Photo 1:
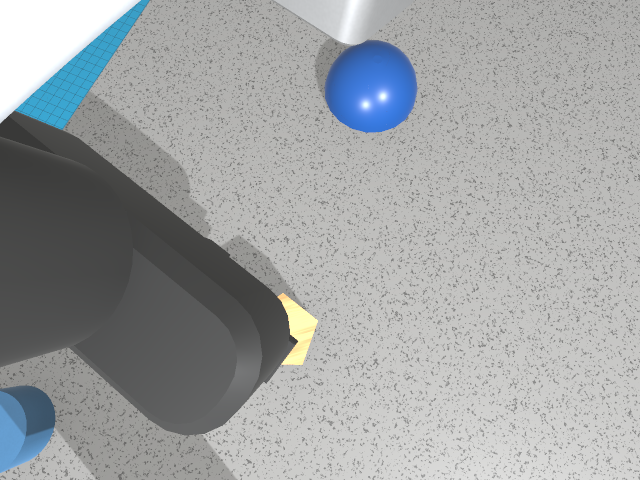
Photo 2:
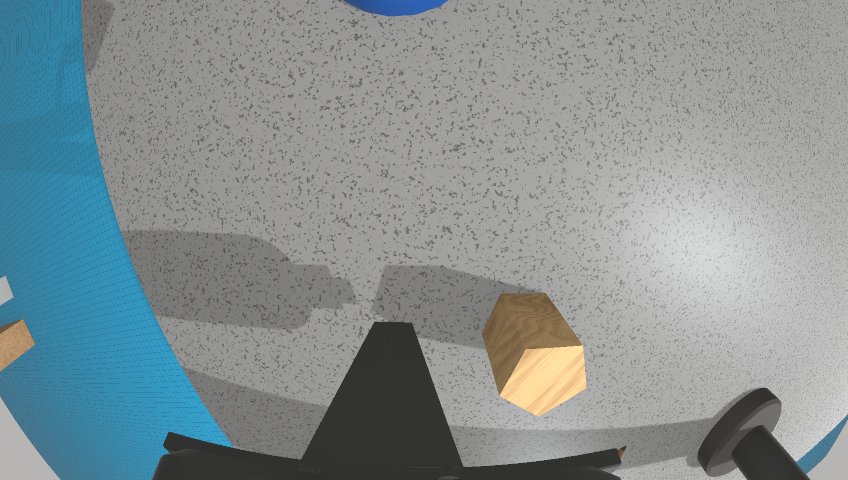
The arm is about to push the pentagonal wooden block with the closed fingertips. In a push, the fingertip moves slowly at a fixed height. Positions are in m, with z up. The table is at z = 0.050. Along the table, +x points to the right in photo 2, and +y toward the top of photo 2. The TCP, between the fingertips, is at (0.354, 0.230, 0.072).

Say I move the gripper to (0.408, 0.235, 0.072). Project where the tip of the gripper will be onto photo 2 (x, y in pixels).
(529, 317)

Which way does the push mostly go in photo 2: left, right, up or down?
right

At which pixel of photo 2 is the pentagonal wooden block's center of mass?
(532, 348)

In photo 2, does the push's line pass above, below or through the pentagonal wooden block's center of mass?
Above it

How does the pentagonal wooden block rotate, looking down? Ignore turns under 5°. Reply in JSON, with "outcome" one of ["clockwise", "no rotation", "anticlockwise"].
{"outcome": "clockwise"}
